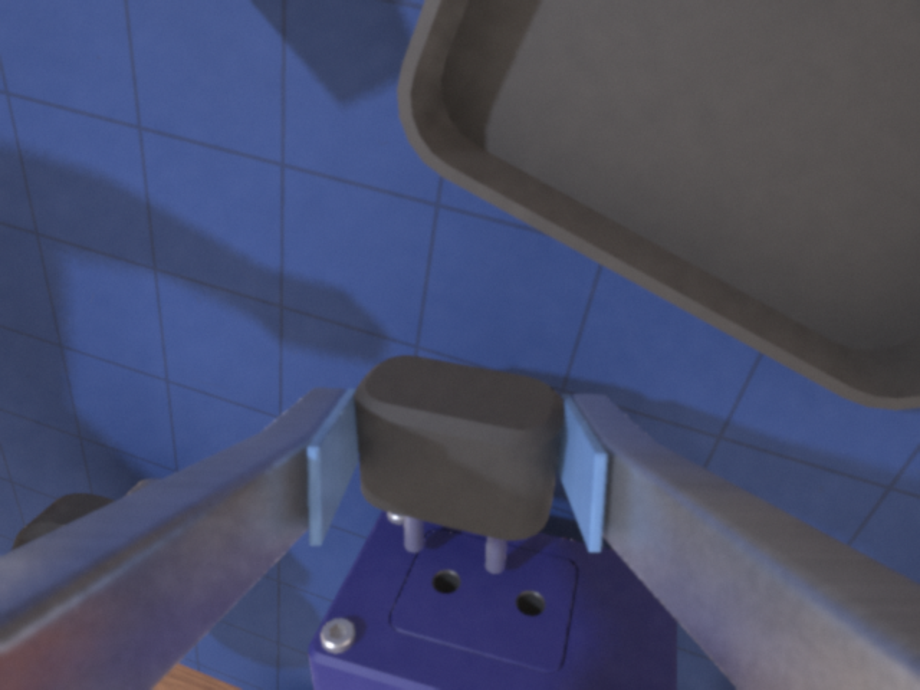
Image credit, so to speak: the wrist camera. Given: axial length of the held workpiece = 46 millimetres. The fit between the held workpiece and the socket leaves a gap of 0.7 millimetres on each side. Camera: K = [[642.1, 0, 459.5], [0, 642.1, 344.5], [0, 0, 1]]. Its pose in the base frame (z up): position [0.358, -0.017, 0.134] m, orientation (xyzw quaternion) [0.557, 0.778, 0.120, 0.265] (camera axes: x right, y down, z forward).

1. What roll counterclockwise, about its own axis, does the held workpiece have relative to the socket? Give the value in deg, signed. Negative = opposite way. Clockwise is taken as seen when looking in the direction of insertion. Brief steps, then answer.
Across its tip, its midline runs from (405, 544) to (504, 569)
Matched to the socket, that would run from (405, 544) to (504, 569)
So it's rolled about 0°
=> 0

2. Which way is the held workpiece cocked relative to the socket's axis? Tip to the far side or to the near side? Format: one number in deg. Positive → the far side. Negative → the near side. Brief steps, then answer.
If it were straight, the held workpiece would be seen about 41° from end-on
It's seen about 40° from end-on
Its rear end leans 41 - 40 = 1° to the near side, so its tip points to the far side
=> 1

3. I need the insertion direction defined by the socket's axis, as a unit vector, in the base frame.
[0.97, 0.23, 0.00]

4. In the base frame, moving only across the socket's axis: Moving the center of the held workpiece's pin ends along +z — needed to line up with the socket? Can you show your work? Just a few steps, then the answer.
Move right ≈ 7.8 mm, along [-0.22, 0.95, -0.23]
Move to the far side ≈ -6.7 mm, along [0.05, -0.22, -0.97]
z: 7.8 × -0.23 + -6.7 × -0.97 = 4.7 mm
=> yes

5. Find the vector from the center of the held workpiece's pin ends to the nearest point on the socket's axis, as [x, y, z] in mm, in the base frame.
[-2.1, 8.9, 4.8]

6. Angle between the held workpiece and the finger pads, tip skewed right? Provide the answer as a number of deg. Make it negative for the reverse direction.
0

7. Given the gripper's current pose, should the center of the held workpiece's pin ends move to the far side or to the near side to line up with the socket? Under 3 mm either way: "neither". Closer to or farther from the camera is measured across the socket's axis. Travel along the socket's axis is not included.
near side

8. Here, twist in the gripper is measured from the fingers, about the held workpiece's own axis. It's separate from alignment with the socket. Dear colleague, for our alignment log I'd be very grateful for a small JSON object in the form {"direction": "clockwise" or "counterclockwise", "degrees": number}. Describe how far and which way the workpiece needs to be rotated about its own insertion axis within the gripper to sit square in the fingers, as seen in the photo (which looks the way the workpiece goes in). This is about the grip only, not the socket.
{"direction": "counterclockwise", "degrees": 16}

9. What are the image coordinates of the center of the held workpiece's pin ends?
(454, 556)

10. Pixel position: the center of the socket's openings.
(487, 592)

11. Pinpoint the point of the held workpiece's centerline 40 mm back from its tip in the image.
(458, 416)

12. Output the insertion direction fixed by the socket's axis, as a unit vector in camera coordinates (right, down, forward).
[-0.02, 0.86, 0.51]

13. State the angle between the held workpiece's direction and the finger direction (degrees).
69°

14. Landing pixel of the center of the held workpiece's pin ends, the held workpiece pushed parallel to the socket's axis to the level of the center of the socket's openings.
(453, 565)
